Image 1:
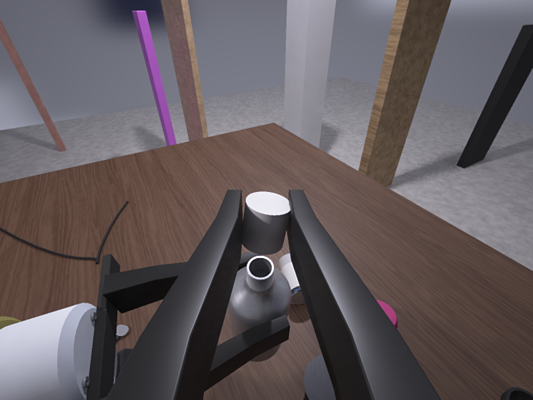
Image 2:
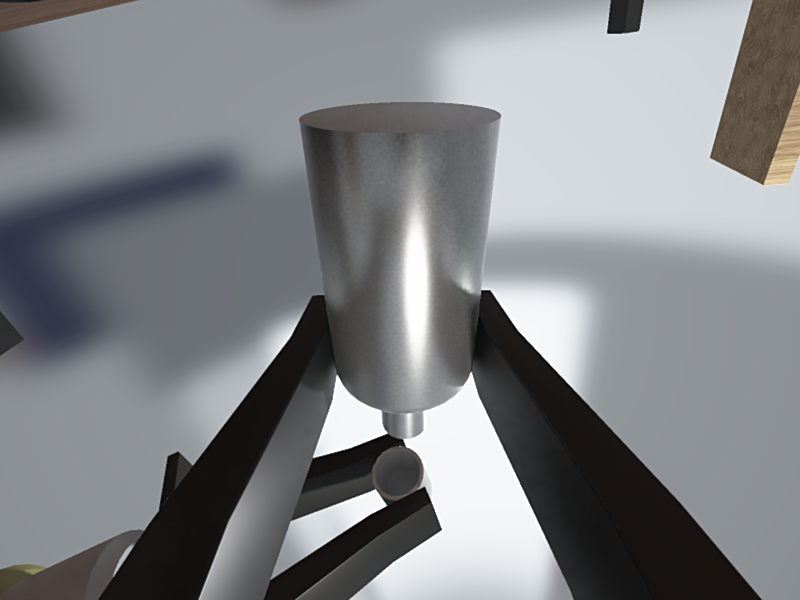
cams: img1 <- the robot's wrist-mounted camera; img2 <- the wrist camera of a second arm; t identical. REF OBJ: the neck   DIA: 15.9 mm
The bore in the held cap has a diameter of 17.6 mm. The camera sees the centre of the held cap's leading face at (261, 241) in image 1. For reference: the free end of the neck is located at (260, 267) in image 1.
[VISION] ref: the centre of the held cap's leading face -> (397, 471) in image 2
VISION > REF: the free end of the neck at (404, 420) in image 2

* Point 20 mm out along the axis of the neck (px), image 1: (261, 245)
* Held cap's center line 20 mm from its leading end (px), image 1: (268, 205)
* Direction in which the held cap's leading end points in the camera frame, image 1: [-0.15, 0.87, 0.47]
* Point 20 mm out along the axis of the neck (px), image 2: (405, 456)
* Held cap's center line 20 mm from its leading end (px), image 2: (407, 490)
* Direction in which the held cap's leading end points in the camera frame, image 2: [-0.21, -0.70, -0.69]
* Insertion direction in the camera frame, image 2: [-0.02, -0.84, -0.55]
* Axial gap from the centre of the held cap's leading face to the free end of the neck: 28.1 mm
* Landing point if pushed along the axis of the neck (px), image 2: (395, 423)
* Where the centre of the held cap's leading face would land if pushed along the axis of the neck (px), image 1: (260, 272)

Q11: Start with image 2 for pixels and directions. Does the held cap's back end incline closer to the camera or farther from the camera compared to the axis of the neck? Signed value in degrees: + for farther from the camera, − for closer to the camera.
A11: 11

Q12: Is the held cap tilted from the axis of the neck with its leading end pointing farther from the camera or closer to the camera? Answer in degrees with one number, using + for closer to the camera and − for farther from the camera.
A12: 11

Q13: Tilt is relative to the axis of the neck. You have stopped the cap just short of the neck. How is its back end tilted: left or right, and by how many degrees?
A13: Right, 11°

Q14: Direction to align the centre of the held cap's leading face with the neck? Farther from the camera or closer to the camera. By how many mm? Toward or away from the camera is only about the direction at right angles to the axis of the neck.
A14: Farther, 1.2 mm
